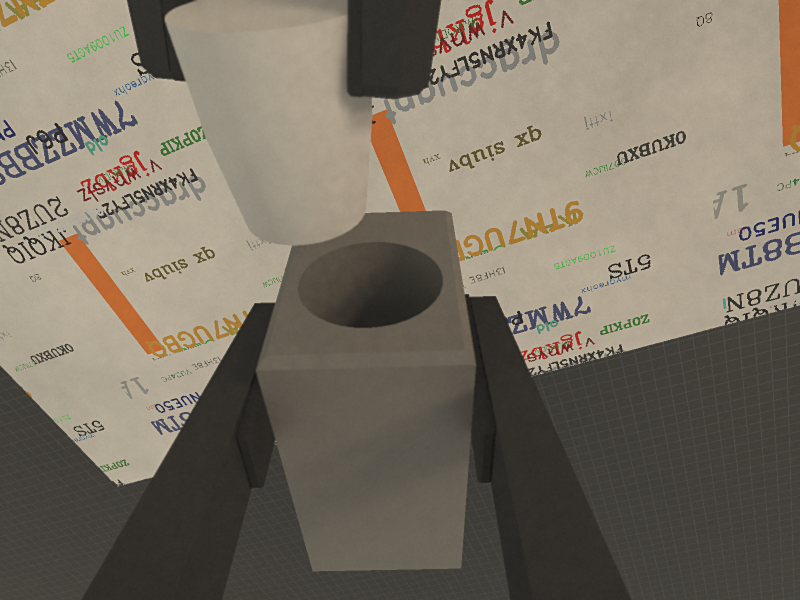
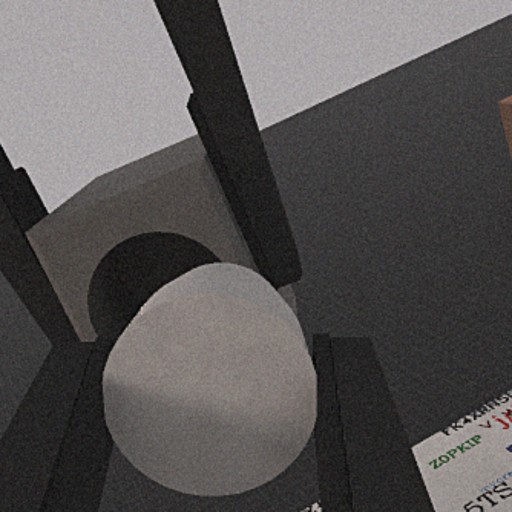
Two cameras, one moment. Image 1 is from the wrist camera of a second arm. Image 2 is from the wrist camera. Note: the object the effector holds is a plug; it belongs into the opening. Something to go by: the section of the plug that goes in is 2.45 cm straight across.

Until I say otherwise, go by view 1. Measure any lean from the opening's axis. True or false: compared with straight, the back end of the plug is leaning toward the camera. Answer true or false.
true
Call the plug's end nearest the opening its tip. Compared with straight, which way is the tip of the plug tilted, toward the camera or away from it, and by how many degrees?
Away from the camera, 2°
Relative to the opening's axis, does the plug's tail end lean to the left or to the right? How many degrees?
Left, 1°
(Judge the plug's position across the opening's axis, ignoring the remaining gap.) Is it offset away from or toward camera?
Away
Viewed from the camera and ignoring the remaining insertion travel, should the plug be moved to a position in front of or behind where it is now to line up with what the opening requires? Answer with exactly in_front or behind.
in_front
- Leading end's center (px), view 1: (306, 211)
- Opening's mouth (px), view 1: (370, 280)
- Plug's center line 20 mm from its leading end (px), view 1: (284, 89)
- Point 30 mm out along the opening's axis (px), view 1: (355, 107)
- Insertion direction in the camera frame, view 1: [0.04, 0.79, 0.62]
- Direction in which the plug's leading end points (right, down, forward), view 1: [0.05, 0.77, 0.64]
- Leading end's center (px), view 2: (222, 325)
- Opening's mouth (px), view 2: (162, 305)
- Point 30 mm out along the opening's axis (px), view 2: (136, 371)
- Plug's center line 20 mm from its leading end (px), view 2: (215, 368)
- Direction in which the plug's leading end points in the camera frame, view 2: [-0.01, -0.29, 0.96]
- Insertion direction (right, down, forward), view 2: [-0.01, -0.33, 0.95]
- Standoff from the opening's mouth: 12 mm
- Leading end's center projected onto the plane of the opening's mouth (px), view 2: (225, 302)
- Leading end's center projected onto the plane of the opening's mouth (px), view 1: (315, 270)
